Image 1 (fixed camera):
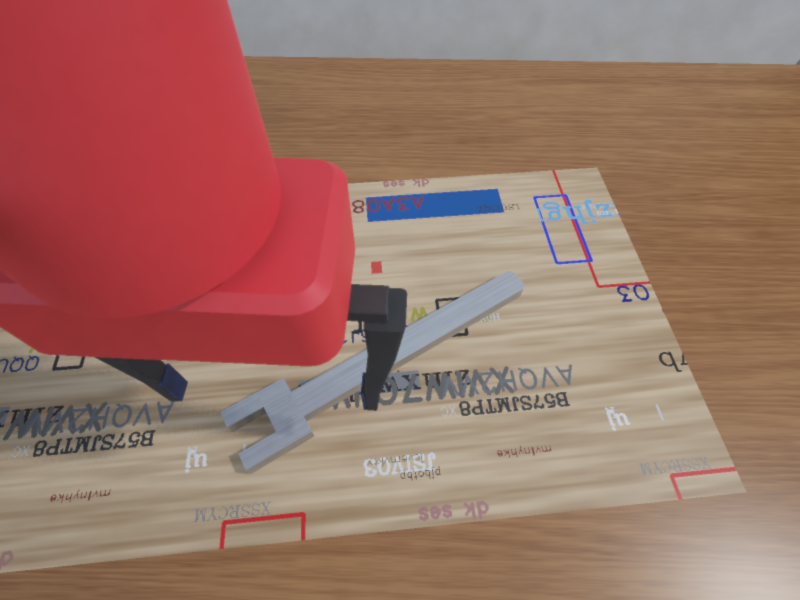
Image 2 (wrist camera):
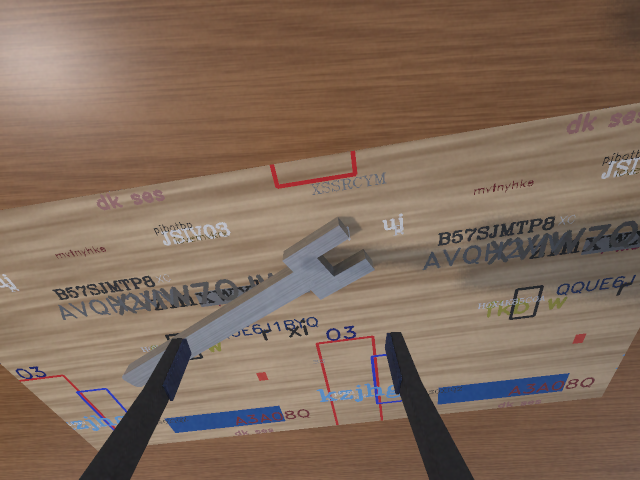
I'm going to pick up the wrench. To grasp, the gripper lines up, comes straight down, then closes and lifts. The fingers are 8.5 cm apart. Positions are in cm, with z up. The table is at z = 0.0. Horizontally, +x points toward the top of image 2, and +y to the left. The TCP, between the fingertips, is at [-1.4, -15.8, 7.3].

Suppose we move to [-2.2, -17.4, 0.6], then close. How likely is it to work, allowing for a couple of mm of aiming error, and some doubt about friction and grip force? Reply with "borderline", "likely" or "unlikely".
likely

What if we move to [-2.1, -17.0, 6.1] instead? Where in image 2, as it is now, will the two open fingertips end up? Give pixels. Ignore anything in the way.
[226, 334] and [404, 329]

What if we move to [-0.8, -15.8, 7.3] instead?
[186, 335] and [387, 330]
